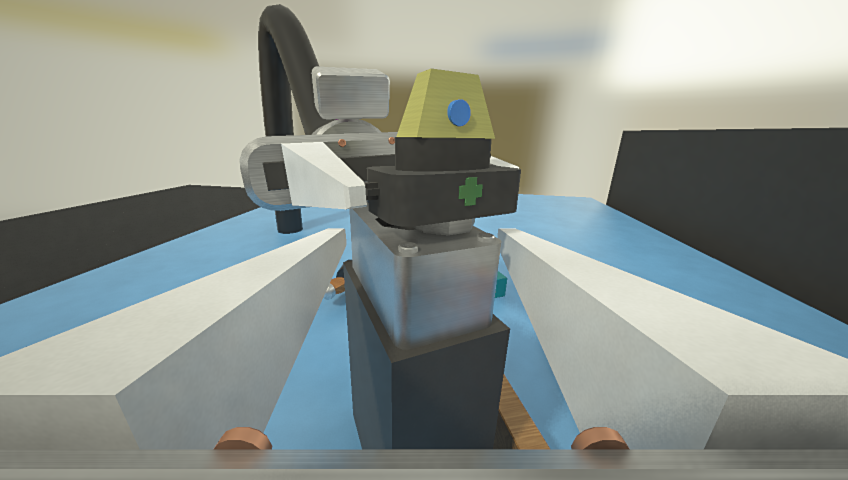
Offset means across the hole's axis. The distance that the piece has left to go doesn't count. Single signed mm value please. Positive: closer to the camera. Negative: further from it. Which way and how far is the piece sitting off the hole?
10.6
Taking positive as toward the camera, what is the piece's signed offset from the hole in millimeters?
+10.6 mm
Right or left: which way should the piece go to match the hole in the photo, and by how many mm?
Left, 14.2 mm
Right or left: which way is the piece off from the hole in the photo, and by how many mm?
Right, 14.2 mm
